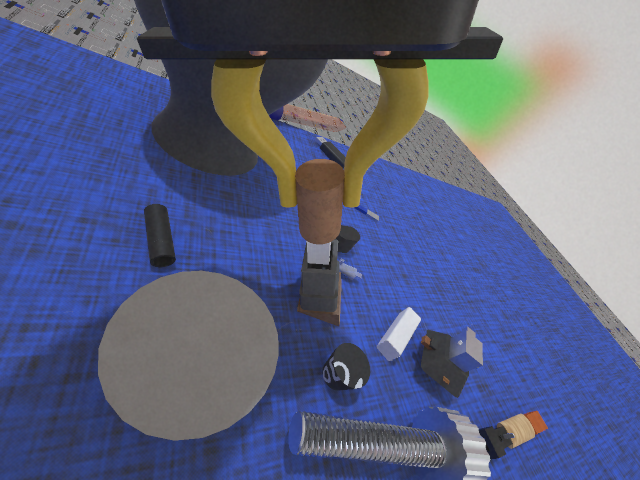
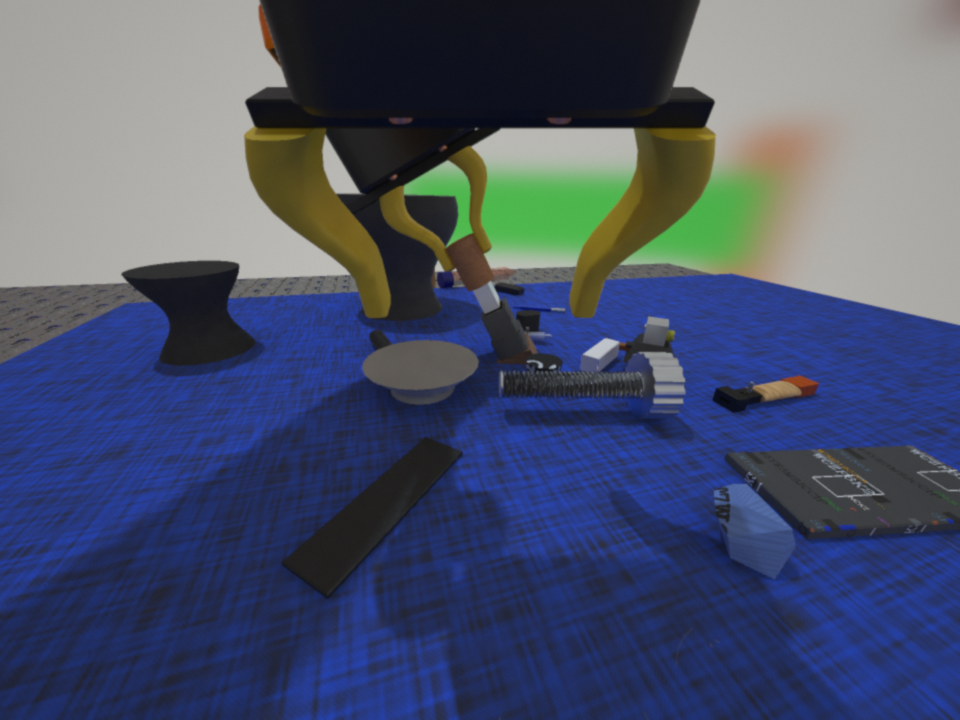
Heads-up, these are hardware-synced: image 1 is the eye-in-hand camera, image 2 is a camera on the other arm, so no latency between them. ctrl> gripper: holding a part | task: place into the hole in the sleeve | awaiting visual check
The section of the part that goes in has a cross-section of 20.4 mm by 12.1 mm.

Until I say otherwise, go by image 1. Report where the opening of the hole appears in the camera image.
(320, 254)

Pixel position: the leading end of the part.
(320, 251)

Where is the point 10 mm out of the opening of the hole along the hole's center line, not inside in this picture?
(320, 242)

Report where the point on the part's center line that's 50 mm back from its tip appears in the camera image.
(319, 180)

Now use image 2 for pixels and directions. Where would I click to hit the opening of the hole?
(493, 307)

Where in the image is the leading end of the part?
(492, 306)

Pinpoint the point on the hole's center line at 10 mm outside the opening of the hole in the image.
(487, 296)

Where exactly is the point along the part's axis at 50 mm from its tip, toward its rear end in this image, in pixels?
(461, 245)

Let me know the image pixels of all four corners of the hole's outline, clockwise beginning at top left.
(486, 307), (501, 300), (501, 308), (485, 315)

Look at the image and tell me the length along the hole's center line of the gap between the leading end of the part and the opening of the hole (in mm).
0.9 mm

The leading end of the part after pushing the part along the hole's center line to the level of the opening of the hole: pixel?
(492, 307)

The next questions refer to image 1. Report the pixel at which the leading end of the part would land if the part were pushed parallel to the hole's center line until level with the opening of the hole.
(320, 252)

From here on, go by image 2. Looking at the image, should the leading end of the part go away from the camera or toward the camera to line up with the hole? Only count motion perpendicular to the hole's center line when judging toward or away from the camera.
toward

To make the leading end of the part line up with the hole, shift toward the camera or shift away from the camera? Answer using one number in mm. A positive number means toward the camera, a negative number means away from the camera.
1.8

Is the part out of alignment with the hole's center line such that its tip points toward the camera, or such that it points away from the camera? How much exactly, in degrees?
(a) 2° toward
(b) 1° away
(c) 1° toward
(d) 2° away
d

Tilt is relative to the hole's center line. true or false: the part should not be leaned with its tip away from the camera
true

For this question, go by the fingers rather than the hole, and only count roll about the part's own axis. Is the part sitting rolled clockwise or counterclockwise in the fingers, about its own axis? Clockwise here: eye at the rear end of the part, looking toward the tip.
clockwise

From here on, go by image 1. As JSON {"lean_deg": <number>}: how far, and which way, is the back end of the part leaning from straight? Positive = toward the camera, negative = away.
{"lean_deg": 2}

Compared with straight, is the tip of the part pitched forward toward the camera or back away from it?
The tip is pitched back away from the camera.
